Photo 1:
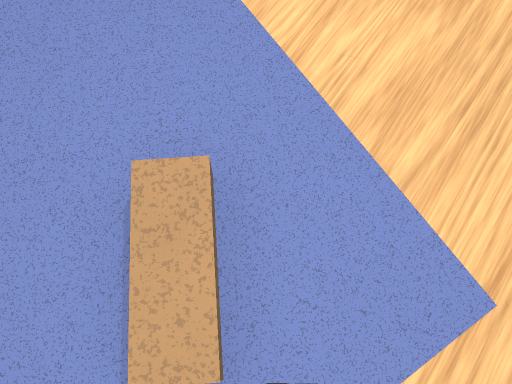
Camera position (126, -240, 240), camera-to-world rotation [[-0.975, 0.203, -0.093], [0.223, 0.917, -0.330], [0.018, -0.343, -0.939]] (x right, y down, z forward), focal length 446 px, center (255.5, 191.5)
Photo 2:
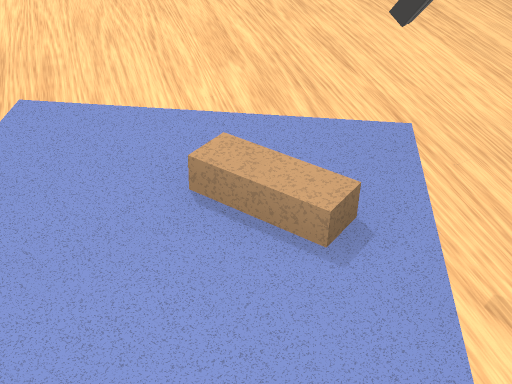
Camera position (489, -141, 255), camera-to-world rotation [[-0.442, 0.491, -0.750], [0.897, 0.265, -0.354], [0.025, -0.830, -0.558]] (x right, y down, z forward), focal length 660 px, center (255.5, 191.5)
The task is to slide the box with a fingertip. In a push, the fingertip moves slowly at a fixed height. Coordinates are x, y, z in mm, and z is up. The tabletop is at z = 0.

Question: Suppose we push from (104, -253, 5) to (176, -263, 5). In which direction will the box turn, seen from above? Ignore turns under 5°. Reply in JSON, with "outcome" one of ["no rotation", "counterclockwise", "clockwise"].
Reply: {"outcome": "clockwise"}
